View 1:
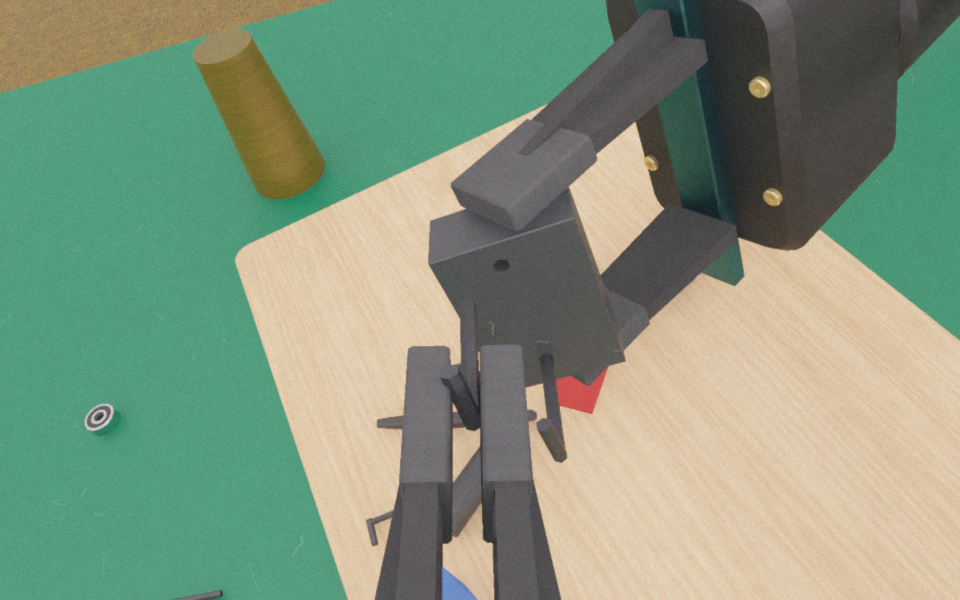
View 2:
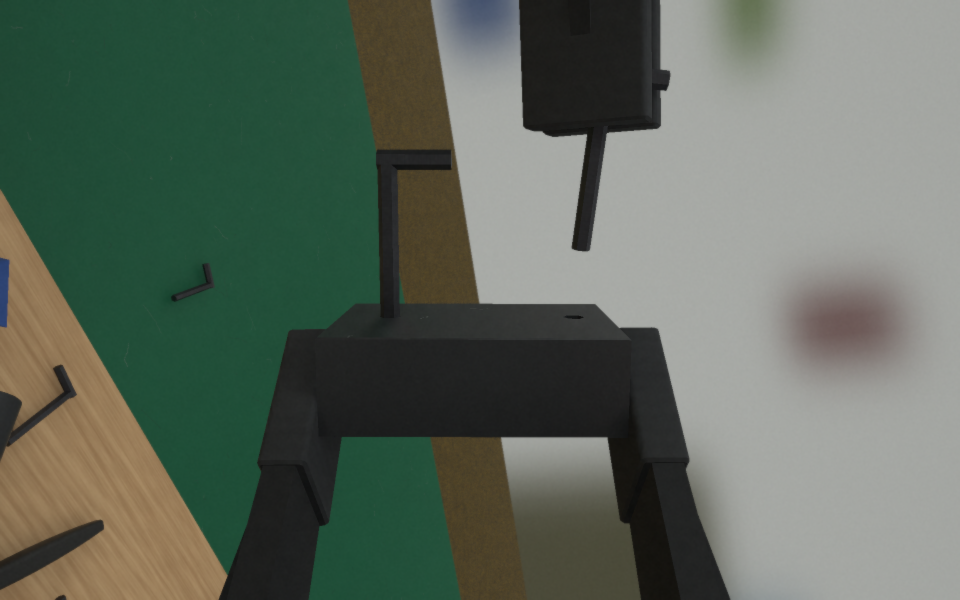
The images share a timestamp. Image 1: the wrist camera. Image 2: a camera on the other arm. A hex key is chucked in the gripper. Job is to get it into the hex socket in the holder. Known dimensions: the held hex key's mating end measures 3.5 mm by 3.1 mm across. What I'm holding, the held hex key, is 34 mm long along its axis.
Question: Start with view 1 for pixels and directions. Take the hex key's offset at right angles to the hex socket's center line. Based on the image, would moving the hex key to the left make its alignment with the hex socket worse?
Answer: Yes

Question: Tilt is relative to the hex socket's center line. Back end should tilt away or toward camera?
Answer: away

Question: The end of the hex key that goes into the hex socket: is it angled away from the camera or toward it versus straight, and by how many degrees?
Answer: Away from the camera, 6.7°
